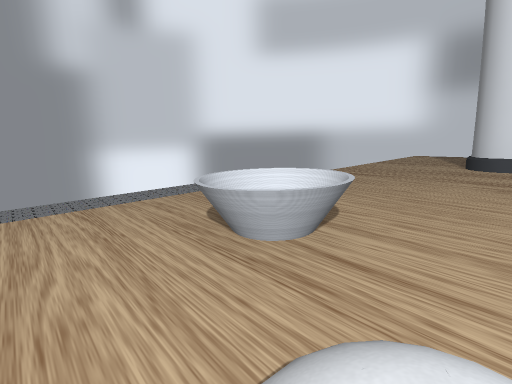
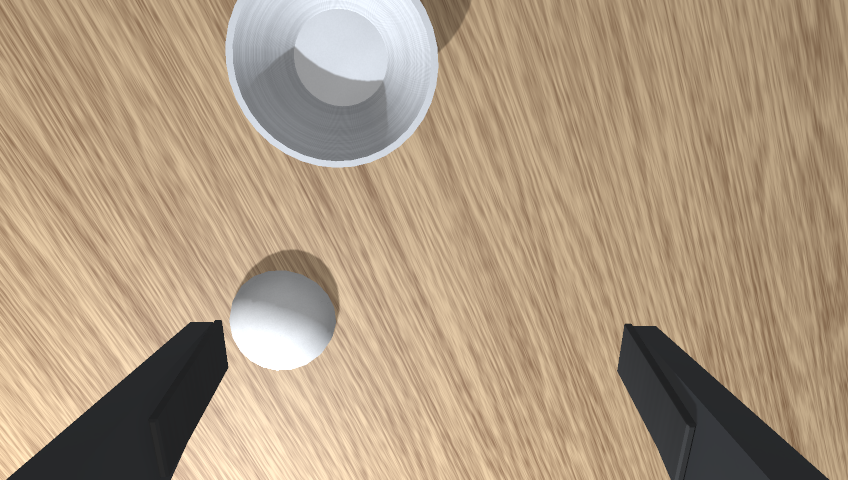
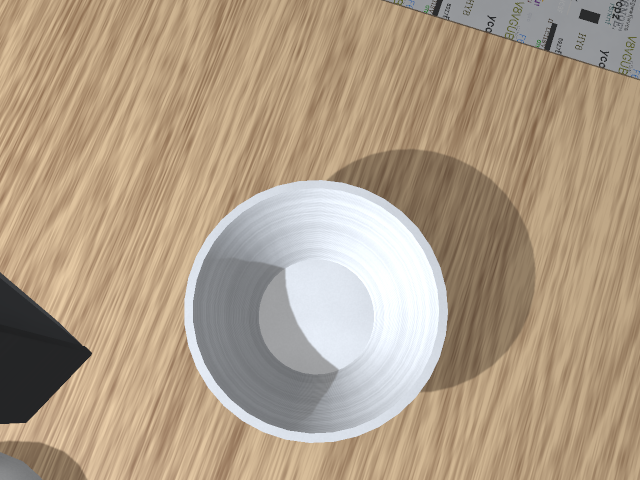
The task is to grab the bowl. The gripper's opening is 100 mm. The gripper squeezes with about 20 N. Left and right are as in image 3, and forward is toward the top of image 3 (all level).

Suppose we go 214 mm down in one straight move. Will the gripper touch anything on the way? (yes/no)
yes
